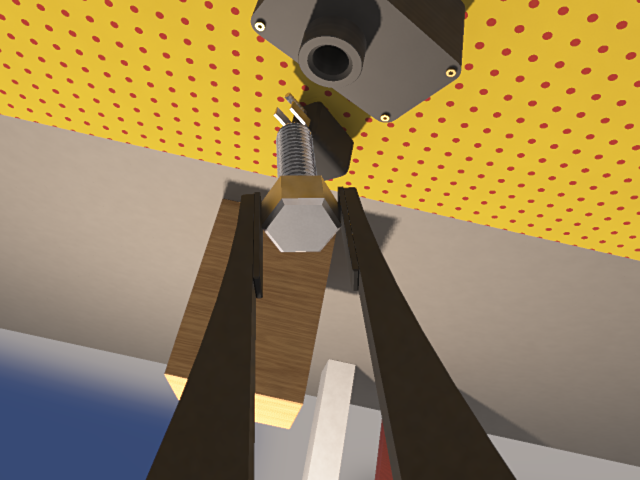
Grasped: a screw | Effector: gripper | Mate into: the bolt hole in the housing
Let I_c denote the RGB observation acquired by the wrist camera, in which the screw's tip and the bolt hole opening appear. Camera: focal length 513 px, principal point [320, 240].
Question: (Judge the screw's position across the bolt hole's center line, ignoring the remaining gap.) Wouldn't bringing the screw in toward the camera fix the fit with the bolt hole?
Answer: Yes
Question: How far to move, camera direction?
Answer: 11 mm toward the camera.
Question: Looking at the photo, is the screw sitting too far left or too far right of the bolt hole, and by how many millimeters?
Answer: Too far left, 7 mm
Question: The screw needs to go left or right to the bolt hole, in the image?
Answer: Right
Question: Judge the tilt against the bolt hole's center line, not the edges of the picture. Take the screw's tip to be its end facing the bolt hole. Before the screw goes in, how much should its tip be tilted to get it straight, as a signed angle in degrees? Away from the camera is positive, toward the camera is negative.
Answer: -21°
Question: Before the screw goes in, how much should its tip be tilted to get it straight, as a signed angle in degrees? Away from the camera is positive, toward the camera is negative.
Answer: -21°
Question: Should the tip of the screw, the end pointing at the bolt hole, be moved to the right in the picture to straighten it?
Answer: Yes
